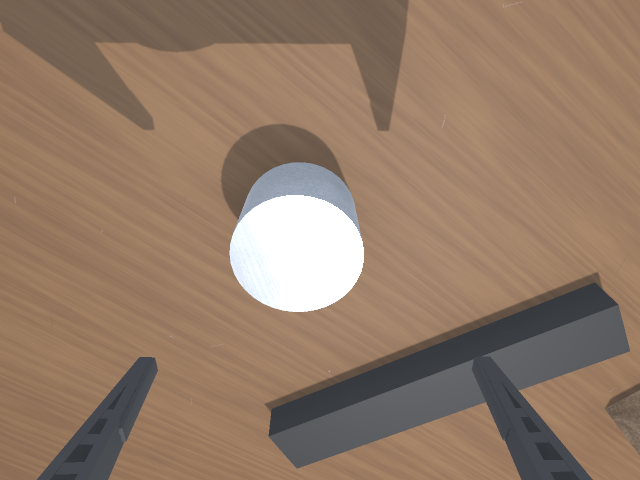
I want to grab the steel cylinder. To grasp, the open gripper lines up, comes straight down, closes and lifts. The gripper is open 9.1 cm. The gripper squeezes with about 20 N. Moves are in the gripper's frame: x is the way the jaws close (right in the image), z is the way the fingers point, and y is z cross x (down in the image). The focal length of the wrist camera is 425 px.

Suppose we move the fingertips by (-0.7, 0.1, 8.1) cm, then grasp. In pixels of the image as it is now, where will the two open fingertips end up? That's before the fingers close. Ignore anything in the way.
(200, 238) and (399, 238)

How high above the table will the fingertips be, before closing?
2.5 cm

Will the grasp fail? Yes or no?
No

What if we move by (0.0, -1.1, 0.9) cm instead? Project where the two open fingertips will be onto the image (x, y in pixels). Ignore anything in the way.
(160, 313) and (469, 312)

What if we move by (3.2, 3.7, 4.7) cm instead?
(283, 349) and (496, 349)

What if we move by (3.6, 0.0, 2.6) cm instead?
(288, 307) and (552, 307)

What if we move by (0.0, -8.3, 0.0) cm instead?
(84, 48) and (543, 50)

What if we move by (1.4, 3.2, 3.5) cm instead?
(234, 360) and (463, 359)

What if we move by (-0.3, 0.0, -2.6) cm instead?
(108, 442) and (496, 441)

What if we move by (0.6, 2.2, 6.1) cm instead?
(224, 300) and (431, 300)
